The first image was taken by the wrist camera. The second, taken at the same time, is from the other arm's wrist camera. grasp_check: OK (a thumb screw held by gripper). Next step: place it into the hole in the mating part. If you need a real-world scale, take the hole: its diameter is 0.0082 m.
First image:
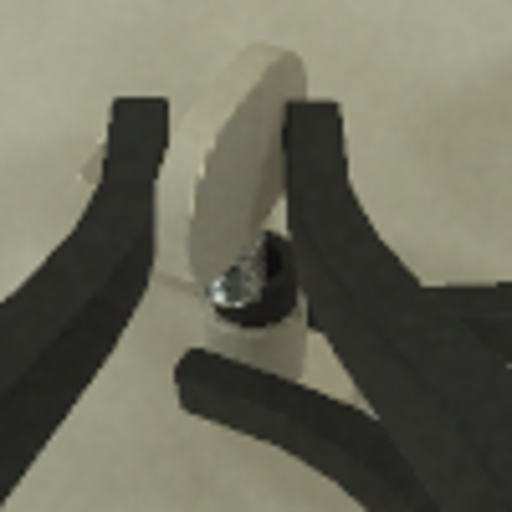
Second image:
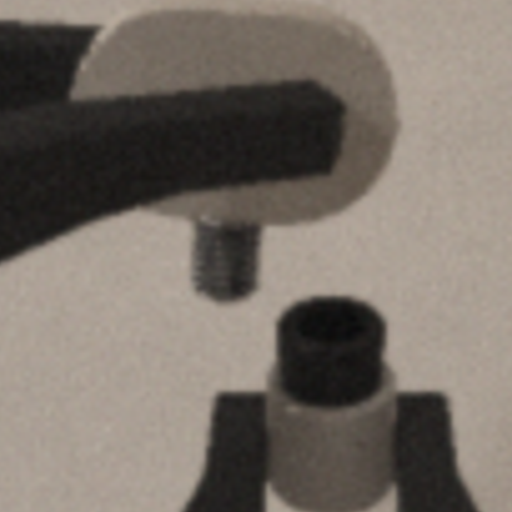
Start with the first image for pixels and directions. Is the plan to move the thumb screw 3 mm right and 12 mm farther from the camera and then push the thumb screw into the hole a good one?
Not yet. Swing the thumb screw's rear end 5° closer to the camera, pivoting on its leading end. Then make that move, and slide it straight in.
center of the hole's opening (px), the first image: (254, 257)
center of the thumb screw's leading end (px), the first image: (232, 289)
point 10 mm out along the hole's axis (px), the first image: (254, 208)
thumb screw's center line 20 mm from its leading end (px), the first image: (234, 171)
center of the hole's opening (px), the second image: (331, 321)
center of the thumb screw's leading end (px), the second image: (224, 287)
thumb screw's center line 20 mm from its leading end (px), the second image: (234, 124)
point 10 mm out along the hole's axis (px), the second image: (331, 247)
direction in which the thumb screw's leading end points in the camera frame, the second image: [-0.09, 0.90, 0.42]
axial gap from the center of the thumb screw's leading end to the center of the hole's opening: 6 mm
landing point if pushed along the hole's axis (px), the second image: (226, 334)
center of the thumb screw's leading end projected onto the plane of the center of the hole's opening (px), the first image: (233, 321)
